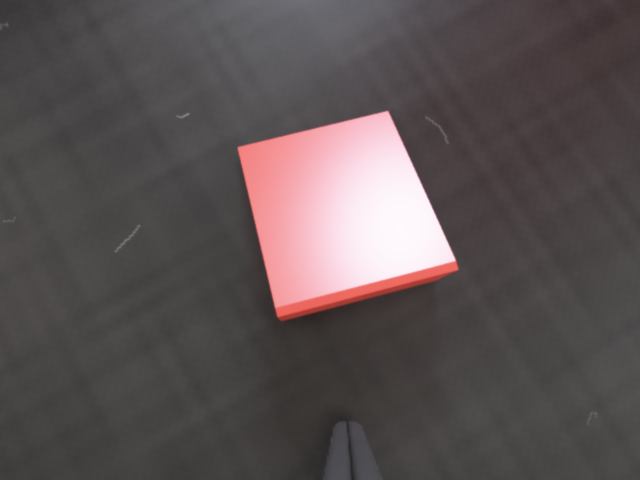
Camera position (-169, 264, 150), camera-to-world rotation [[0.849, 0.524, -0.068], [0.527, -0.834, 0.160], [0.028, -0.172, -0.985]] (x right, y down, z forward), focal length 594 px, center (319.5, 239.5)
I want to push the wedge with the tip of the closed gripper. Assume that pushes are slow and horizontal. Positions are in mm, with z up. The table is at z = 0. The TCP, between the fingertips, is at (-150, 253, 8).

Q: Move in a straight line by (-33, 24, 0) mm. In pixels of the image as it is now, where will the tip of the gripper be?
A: (282, 265)

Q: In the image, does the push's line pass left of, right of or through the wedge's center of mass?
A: Left of it

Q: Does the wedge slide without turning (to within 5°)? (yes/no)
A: no

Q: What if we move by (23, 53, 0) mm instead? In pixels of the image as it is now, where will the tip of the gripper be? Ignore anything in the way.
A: (540, 288)

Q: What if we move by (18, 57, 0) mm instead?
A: (532, 263)

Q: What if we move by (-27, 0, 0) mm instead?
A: (246, 366)

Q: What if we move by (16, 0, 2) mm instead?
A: (408, 470)
